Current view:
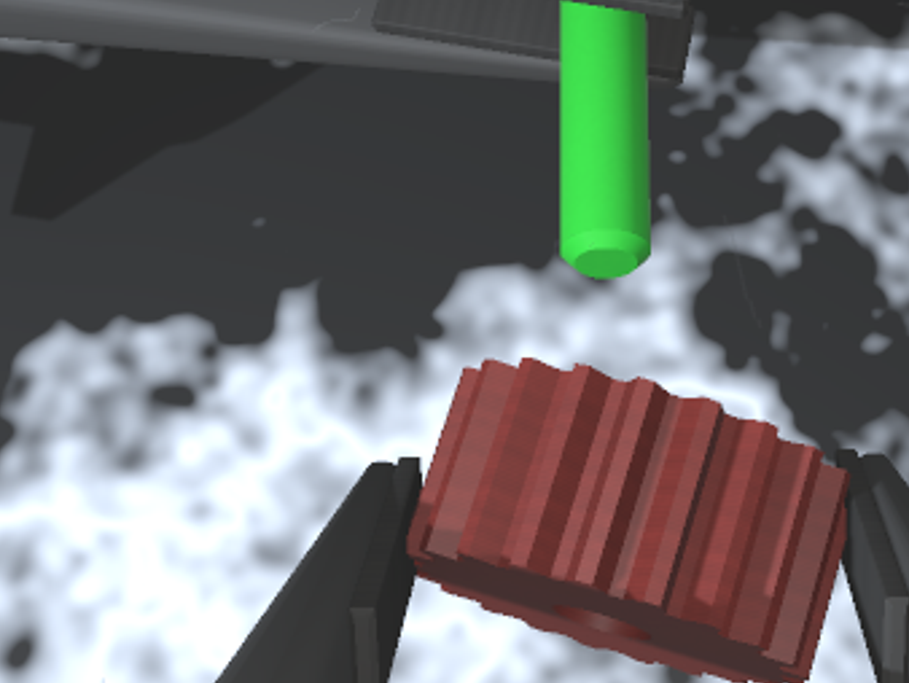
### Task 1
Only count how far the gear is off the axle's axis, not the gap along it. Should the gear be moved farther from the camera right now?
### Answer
Yes
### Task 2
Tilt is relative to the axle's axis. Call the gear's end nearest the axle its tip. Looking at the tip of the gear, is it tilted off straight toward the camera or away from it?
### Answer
Toward
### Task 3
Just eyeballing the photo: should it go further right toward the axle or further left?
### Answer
It should go further left.
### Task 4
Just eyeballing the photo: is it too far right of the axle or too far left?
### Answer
It's too far right.
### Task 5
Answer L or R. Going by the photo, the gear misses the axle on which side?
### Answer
R
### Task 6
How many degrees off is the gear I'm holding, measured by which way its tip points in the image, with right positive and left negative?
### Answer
18°
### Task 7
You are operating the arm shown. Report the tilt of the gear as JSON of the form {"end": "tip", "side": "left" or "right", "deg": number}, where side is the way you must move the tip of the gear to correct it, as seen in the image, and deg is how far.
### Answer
{"end": "tip", "side": "left", "deg": 18}
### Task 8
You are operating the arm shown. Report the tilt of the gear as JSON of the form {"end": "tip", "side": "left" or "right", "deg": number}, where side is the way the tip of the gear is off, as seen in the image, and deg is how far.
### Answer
{"end": "tip", "side": "right", "deg": 18}
